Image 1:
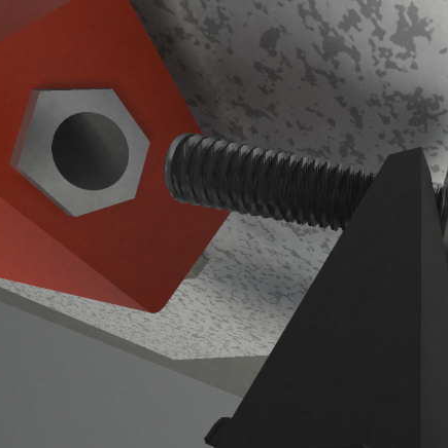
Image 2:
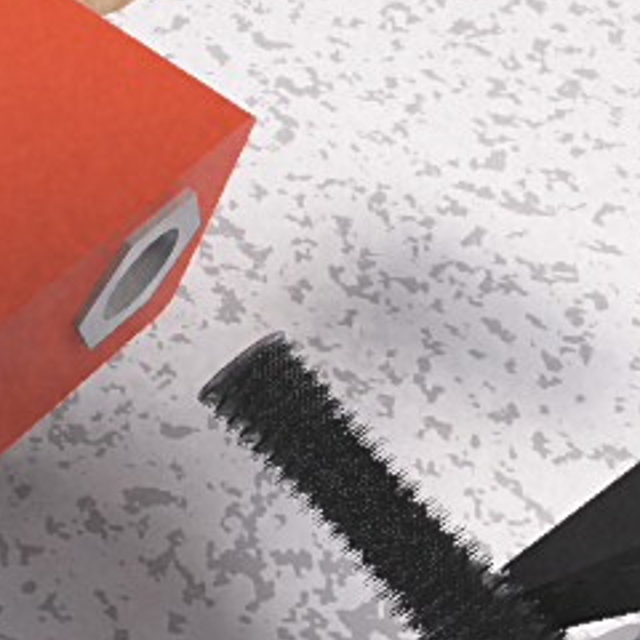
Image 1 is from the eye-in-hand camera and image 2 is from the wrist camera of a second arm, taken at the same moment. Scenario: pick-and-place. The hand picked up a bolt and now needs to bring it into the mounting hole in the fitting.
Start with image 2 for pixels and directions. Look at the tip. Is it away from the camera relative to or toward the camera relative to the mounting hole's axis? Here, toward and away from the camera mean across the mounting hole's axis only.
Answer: away
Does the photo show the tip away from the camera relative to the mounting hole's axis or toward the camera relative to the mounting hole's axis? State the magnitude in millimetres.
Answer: away, 0.8 mm
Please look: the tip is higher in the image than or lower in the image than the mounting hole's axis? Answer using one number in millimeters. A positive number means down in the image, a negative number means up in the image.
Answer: 2.0
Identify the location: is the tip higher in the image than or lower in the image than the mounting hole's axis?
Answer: lower
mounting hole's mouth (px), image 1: (94, 152)
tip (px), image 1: (184, 167)
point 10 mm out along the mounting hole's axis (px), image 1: (136, 161)
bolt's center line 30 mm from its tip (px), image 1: (322, 194)
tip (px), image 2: (238, 363)
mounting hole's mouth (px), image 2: (141, 274)
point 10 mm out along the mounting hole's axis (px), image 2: (194, 313)
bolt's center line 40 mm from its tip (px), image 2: (437, 582)
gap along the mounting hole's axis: 19.5 mm
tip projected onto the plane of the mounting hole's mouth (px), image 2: (133, 285)
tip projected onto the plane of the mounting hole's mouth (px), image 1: (103, 150)
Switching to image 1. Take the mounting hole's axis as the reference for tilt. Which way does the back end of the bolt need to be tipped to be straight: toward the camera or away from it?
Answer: The back end needs to be tipped toward the camera.
